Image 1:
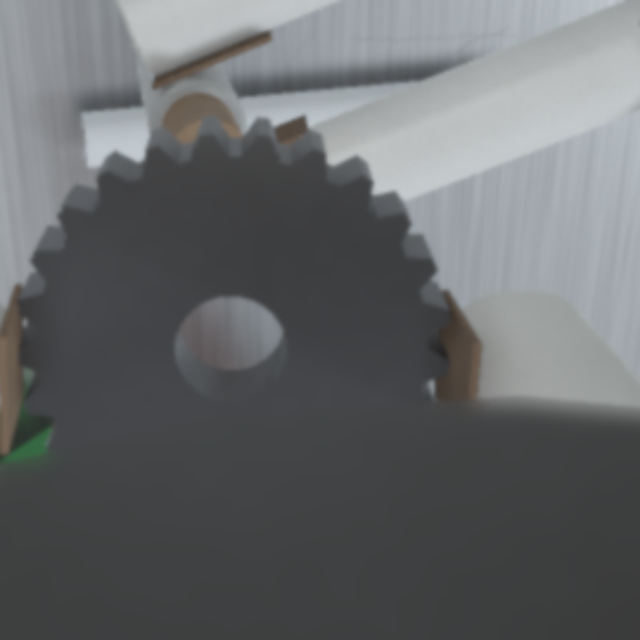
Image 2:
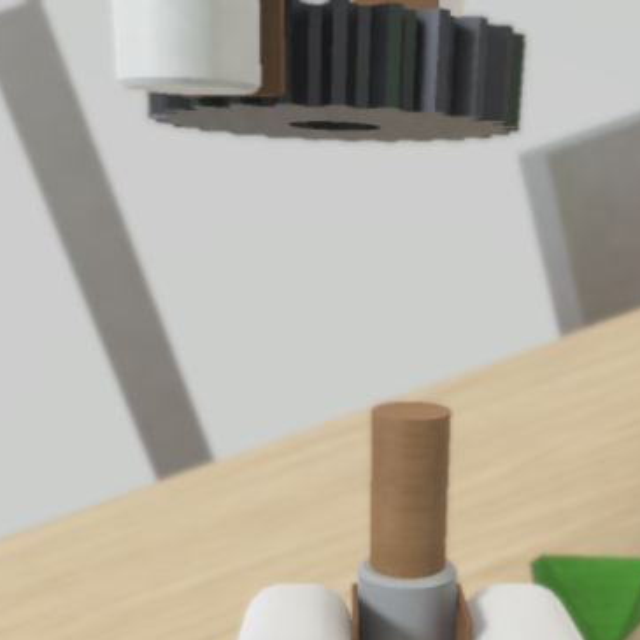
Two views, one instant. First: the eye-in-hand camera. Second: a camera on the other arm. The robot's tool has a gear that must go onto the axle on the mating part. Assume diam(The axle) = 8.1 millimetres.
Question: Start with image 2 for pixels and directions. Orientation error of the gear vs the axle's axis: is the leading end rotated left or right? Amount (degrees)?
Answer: left, 2°
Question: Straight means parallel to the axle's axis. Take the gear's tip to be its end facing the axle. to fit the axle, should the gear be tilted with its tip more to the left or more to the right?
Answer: right
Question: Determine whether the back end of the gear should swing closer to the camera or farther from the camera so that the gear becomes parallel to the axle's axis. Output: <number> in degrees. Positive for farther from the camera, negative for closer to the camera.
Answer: -5
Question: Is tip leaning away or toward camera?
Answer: toward
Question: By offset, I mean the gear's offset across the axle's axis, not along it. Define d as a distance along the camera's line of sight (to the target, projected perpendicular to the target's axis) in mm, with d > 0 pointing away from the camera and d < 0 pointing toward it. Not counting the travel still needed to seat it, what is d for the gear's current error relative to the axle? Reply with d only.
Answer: 3.0
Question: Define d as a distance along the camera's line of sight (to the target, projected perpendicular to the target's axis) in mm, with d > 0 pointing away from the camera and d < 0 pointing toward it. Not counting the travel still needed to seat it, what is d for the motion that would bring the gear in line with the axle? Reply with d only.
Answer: -3.0
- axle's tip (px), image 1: [209, 160]
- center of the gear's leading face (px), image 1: [231, 320]
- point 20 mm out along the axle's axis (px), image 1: [226, 207]
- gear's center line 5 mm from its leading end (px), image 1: [231, 339]
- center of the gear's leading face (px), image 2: [334, 126]
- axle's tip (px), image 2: [411, 410]
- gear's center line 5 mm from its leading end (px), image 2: [335, 67]
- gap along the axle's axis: 26.2 mm
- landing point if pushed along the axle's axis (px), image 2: [336, 403]
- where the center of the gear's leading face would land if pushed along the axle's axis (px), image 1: [209, 242]
